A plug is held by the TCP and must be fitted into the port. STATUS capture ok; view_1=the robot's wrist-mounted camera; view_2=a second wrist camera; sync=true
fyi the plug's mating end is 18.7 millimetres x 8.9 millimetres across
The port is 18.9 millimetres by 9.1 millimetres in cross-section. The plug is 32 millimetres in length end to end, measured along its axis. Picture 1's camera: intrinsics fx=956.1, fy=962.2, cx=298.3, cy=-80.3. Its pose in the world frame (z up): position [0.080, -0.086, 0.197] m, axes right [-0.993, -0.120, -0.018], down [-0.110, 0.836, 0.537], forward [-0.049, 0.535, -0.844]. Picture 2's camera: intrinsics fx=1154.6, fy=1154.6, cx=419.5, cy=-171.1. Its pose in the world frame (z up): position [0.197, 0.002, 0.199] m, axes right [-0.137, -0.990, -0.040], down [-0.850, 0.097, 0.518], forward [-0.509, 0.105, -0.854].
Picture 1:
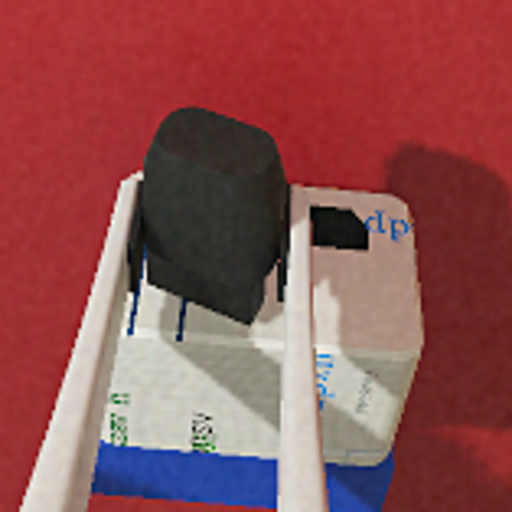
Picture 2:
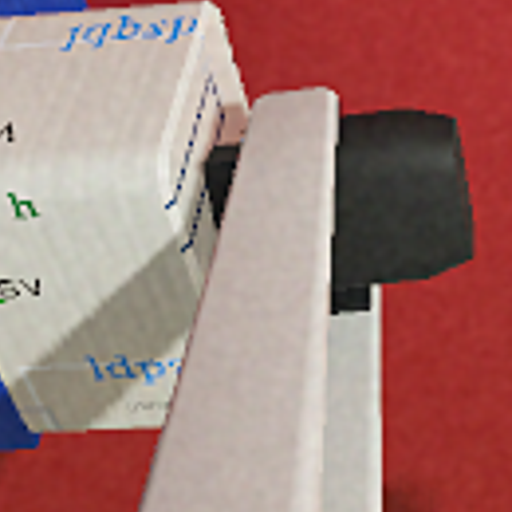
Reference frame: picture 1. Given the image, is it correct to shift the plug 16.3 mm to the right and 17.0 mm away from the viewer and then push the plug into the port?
No. Swing the plug's back end 2.7° to the right, pivoting on its tip. Twist it 21.2° anticlockwise, as seen from its back end. Then make that move, and guide it straight in.
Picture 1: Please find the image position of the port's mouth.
[315, 225]
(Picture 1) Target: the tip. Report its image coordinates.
[210, 285]
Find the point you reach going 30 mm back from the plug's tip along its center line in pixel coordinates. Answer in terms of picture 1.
[215, 150]
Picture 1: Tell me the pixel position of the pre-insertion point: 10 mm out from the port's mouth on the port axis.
[323, 187]
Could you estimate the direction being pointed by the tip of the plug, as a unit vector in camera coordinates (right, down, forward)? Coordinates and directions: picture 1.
[-0.07, 0.85, 0.51]
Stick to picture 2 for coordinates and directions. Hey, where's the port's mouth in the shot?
[256, 211]
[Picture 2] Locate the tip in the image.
[223, 215]
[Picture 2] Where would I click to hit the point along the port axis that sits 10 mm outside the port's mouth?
[321, 207]
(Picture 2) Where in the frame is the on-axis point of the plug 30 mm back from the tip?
[448, 188]
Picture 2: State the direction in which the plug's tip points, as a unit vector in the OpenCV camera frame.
[-0.98, 0.15, 0.11]
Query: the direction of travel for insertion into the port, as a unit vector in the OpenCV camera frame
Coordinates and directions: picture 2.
[-0.99, 0.10, 0.11]
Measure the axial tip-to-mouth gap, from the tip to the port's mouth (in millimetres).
1.9 mm
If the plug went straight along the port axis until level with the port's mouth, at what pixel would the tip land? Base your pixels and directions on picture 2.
[209, 216]
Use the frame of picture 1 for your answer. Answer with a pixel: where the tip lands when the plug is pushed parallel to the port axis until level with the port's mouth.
[209, 292]
